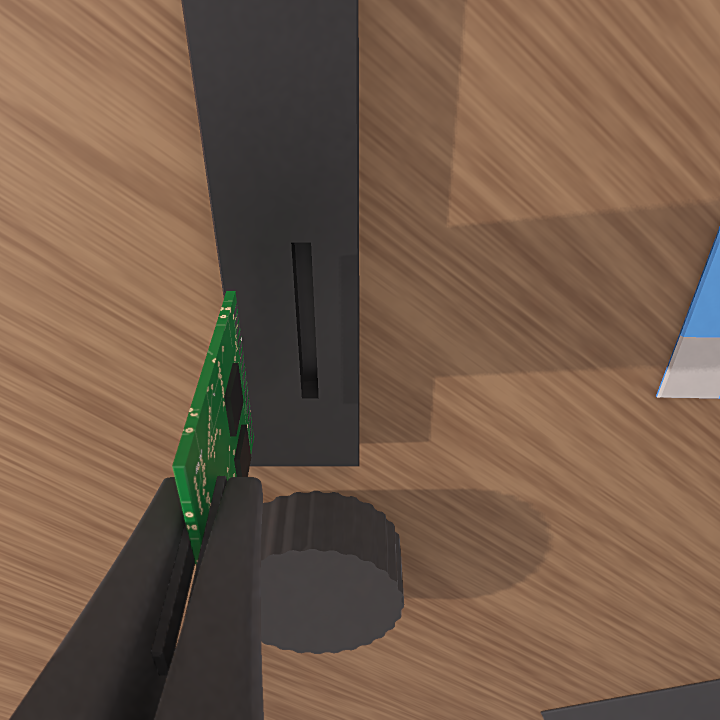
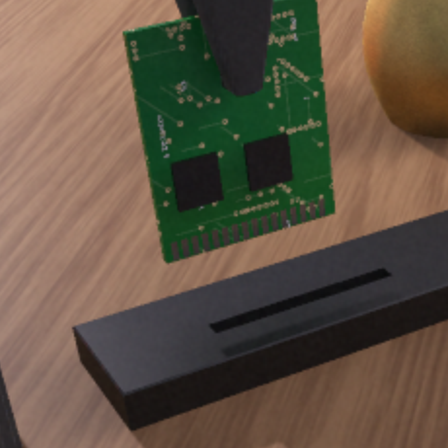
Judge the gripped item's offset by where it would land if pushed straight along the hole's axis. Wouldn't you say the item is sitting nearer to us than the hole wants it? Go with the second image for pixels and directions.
No
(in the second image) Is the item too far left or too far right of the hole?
left
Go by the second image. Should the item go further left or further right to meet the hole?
right
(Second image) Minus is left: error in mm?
-8.0 mm
